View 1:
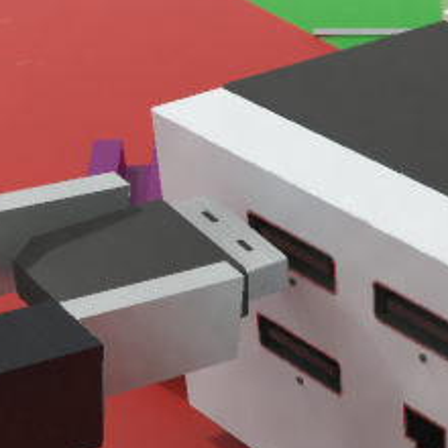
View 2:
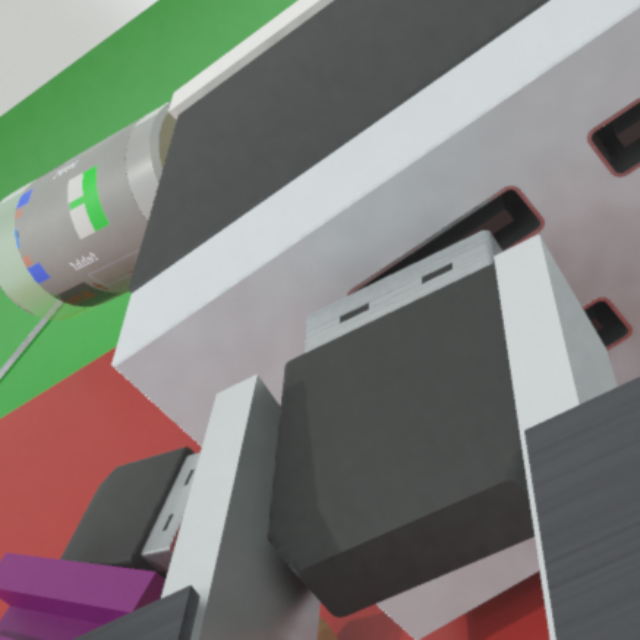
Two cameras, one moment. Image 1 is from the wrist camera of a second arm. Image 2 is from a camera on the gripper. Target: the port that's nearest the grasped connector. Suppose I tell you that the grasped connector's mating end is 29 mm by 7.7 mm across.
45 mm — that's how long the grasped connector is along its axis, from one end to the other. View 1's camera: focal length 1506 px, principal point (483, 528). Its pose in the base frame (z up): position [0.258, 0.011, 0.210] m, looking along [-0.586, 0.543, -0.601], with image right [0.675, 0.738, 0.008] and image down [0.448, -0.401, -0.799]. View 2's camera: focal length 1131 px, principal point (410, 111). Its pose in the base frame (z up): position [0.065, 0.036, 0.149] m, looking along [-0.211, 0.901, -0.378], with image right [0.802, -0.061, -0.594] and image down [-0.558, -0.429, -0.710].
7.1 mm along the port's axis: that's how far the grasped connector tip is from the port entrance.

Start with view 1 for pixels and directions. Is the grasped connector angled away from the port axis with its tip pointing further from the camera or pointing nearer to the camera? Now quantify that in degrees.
nearer, 2°
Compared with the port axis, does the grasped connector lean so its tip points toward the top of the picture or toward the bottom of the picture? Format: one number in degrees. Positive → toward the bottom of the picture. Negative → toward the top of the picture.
+1
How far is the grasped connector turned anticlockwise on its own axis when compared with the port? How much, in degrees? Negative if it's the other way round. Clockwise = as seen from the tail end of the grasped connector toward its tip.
-7
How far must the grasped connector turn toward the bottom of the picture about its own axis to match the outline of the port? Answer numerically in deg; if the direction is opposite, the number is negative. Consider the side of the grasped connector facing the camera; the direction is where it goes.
-7
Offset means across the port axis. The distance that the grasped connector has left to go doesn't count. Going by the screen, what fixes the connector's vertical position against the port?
Bring it lower
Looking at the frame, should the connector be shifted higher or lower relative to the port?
Lower
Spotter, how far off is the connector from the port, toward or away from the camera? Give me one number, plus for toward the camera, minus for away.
-2.5 mm
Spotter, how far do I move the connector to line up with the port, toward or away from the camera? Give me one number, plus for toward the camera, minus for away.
+2.5 mm
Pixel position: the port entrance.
(291, 251)
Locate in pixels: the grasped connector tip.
(248, 240)
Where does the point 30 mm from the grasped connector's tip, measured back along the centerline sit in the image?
(118, 284)
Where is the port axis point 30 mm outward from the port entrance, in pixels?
(167, 297)
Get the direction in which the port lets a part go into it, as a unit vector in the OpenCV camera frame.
[0.74, -0.40, 0.54]
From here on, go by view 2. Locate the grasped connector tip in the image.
(408, 292)
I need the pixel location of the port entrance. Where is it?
(444, 260)
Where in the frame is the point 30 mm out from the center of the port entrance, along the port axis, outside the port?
(466, 396)
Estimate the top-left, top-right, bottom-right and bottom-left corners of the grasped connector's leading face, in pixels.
(304, 315), (487, 226), (513, 267), (333, 353)
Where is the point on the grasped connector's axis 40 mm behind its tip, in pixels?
(419, 512)
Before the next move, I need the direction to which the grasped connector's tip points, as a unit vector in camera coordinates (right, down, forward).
[-0.03, -0.45, 0.89]
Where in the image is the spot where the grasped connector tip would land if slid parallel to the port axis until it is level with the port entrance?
(405, 263)
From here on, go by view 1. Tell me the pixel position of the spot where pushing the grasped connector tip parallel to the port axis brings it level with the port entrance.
(276, 230)
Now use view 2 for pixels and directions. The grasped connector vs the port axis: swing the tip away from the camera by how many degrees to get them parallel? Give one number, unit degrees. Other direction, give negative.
+1
